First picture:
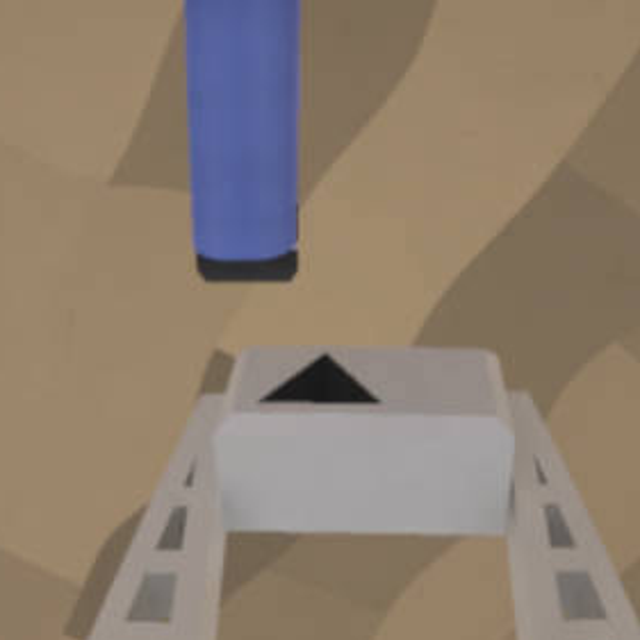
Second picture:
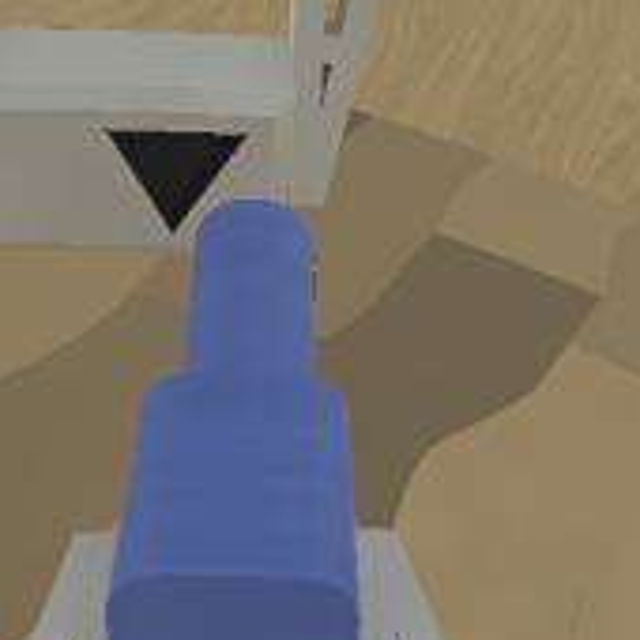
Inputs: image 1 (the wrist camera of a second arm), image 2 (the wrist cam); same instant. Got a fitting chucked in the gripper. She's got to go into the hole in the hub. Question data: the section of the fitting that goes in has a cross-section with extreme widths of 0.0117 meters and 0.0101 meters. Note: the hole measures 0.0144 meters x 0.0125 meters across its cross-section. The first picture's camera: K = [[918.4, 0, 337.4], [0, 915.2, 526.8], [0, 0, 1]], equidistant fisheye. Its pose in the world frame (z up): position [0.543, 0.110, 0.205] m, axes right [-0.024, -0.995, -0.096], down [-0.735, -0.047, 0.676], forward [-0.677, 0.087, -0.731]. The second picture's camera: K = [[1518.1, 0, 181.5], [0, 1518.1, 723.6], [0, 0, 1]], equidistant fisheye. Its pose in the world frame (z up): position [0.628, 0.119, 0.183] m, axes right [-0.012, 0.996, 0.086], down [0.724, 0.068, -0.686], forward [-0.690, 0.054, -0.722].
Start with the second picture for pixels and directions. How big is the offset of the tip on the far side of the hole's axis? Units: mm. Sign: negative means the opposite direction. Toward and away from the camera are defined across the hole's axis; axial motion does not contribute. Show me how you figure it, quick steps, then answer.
The second picture: tip at (255, 270), hole at (175, 166)
The first picture: tip at (249, 272), hole at (321, 385)
Let g be the gap along the axis, d the offset away from the second picture's camera, and s the offset to the right in the second picture
s ≈ 8.3 mm
In the second picture it looks 10.1 mm out along the axis: 0.49 g + 0.87 d - 0.04 s = 10.1
In the first picture it looks 13.8 mm out along the axis: 0.87 g + 0.5 d + 0.02 s = 13.8
Solving: g = 13.0 mm, d = 4.7 mm
Final answer: 4.7

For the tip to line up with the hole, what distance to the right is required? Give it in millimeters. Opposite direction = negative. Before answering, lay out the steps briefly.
Tip at (255, 270), hole at (175, 166)
Gap along the axis ≈ 13.1 mm
Pushed straight in, it lands at (253, 204)
Its miss has a component of 77.8 px to the right
Scale that way ≈ 9.42 px/mm
Offset = 77.8 / 9.42 = 8.3 mm
Final answer: -8.3

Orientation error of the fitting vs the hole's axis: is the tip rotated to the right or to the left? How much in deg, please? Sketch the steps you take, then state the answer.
Tip at (255, 270)
30 mm back along its center line: (246, 460)
If it were straight, that would be at (261, 461)
The difference has a component of 15.4 px to the left
At about 11.68 px/mm, that's 15.4 / 11.68 = 1.3 mm
Its rear end leans asin(1.3 / 30) = 2° that way, so its tip points to the right
Final answer: Right, 2°

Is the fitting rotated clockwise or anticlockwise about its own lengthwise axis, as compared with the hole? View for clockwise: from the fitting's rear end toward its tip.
Anticlockwise

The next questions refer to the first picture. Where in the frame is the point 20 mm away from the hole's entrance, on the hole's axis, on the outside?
(316, 230)

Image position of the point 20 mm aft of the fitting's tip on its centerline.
(247, 110)

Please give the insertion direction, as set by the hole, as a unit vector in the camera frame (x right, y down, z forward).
[0.02, 0.78, 0.62]

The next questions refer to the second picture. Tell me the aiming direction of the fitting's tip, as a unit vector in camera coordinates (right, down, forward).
[0.06, -0.77, 0.64]

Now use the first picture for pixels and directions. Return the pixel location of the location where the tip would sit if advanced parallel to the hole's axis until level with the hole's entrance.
(256, 368)
